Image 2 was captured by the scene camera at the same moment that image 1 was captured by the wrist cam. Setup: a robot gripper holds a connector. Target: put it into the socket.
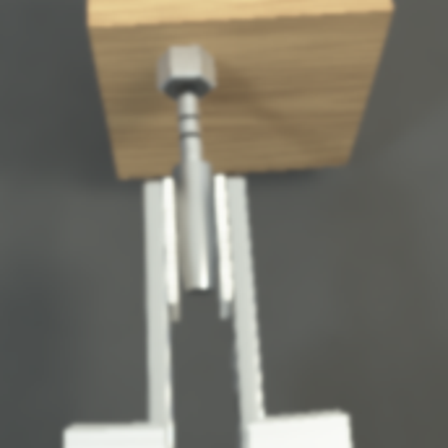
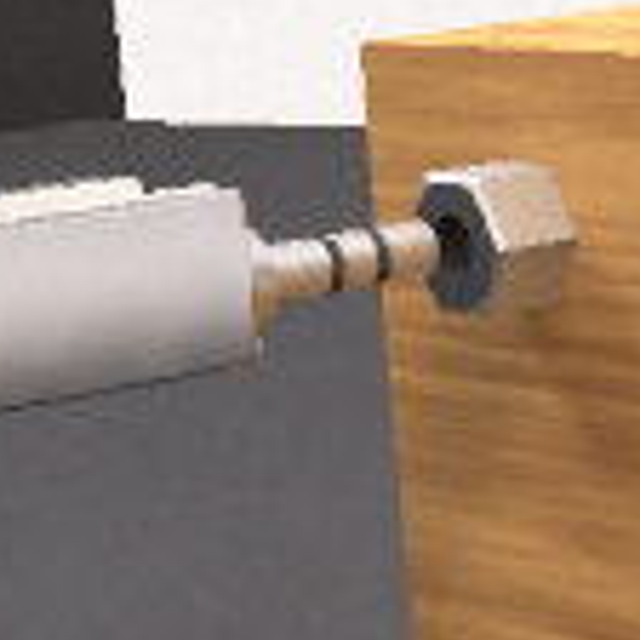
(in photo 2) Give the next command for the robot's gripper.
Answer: It's lined up and straight, so slide it straight in.
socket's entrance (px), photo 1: (187, 88)
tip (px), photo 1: (187, 97)
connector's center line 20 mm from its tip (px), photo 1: (194, 202)
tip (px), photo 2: (427, 246)
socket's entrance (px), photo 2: (453, 245)
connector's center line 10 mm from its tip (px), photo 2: (298, 269)
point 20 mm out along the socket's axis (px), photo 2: (189, 292)
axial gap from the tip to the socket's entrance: 2.0 mm
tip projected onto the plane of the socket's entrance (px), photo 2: (452, 242)
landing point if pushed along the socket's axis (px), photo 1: (186, 87)
